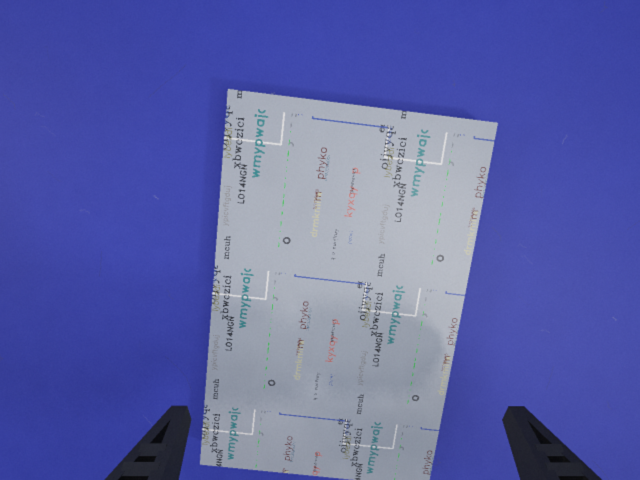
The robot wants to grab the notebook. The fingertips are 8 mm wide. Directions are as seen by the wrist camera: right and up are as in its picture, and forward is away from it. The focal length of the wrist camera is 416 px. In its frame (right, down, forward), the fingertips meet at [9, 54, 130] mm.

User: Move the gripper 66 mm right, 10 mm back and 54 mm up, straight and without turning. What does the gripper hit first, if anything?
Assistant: Nothing

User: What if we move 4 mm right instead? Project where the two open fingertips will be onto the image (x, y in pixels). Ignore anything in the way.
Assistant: [201, 412] and [516, 412]

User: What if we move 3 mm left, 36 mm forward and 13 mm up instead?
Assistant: [209, 343] and [457, 344]

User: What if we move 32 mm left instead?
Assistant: [87, 412] and [403, 412]

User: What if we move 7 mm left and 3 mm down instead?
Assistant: [166, 423] and [482, 423]
